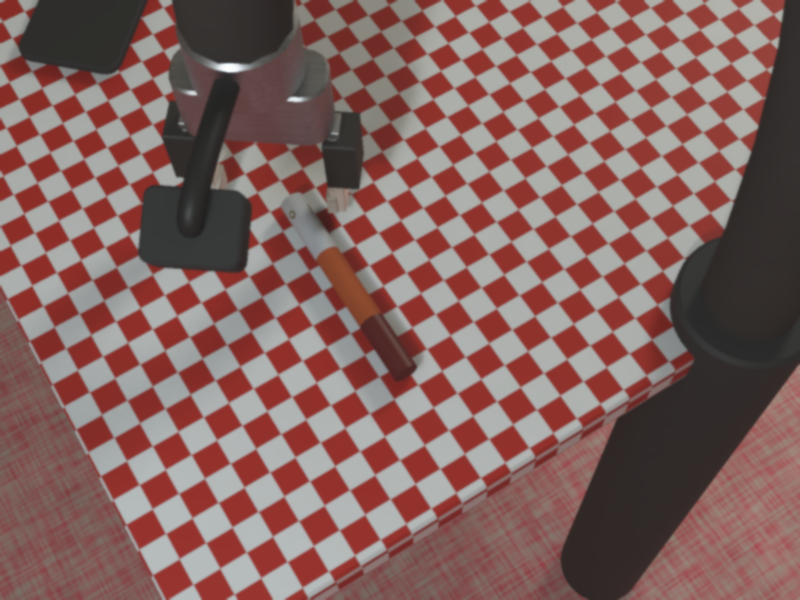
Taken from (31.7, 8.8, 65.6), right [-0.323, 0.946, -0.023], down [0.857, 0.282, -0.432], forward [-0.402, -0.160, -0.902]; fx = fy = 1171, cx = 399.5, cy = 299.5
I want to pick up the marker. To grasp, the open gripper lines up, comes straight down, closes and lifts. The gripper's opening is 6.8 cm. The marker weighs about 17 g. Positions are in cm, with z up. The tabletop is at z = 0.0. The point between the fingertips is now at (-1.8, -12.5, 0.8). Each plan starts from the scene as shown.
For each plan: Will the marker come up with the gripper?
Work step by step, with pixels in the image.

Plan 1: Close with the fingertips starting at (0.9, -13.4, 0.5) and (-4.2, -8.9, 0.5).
Open fingertips: (249, 228) and (343, 183)
Their height above the table: 0.5 cm
Way in: clear.
The fingers overlap it by 1.1 cm from their tips.
Width at the pads: 1.5 cm
Once gripped, the pads press on it head-on.
Weight: about 17 g
Center of mass: (347, 284), 6.7 cm horizontally from the middle of where it's gripped
The pads can hold that.
Answer: Yes

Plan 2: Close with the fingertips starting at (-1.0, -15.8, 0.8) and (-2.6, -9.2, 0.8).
Open fingertips: (225, 192) and (329, 199)
Their height above the table: 0.8 cm
Way in: clear.
The fingers overlap it by 0.8 cm from their tips.
They only catch its edge, so the first finger pushes it aside.
Answer: No
